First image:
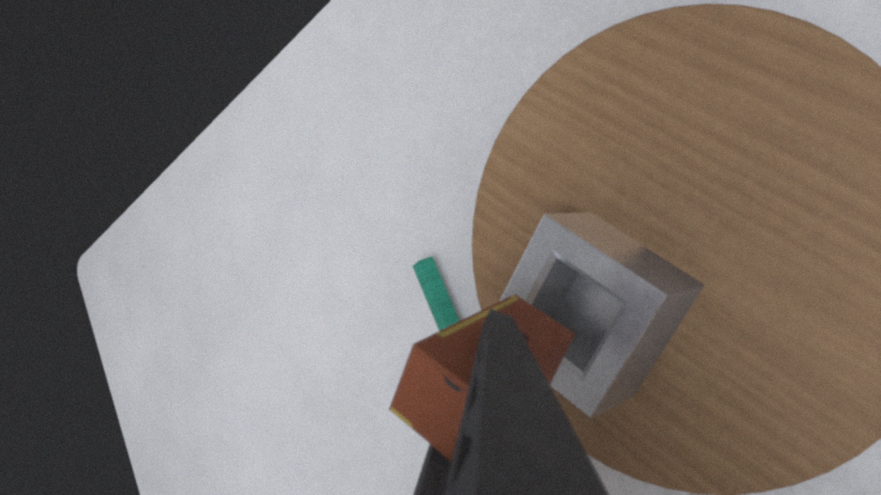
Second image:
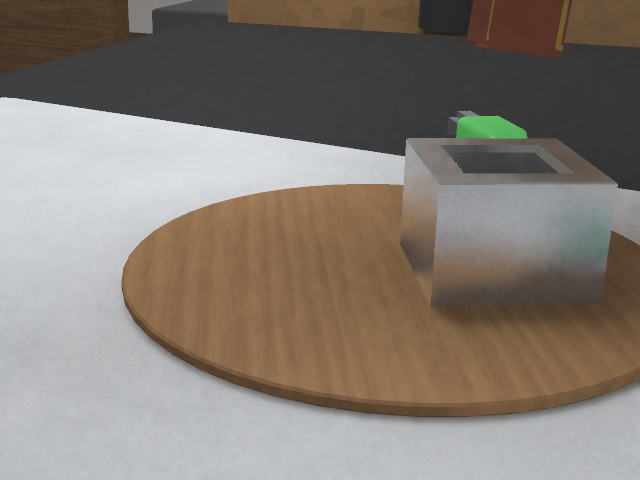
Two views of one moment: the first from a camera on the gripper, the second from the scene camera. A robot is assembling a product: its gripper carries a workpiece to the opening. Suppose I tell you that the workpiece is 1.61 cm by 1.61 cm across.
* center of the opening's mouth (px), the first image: (567, 314)
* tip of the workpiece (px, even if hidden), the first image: (532, 341)
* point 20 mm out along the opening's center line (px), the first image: (525, 325)
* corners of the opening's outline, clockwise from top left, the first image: (553, 257), (620, 304), (580, 372), (518, 324)
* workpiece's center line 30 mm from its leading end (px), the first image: (456, 388)
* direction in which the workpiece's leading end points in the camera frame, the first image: [0.59, -0.20, 0.79]
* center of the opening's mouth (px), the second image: (504, 158)
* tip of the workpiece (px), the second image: (511, 51)
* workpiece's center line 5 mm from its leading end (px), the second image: (516, 27)
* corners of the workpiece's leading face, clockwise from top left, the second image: (470, 44), (532, 53), (555, 57), (489, 48)
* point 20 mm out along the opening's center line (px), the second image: (512, 67)
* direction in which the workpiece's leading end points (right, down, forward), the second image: [-0.13, 0.96, 0.25]
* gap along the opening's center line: 23 mm
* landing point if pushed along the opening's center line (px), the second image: (501, 153)
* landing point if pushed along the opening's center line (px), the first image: (579, 327)
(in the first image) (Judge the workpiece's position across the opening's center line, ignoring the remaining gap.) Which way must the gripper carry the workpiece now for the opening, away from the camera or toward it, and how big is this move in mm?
Away from the camera, 2 mm.
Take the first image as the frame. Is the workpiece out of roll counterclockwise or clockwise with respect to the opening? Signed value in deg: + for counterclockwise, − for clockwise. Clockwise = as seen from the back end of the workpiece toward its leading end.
1
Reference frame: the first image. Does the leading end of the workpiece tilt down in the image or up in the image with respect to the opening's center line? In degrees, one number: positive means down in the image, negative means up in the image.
-8
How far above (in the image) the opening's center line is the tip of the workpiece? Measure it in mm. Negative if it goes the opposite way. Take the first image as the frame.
-4
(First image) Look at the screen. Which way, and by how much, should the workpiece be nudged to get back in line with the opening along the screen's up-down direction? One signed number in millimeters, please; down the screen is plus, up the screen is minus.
-4 mm
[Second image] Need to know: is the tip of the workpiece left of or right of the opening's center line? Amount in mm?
left, 1 mm
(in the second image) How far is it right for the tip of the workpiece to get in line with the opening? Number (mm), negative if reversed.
1
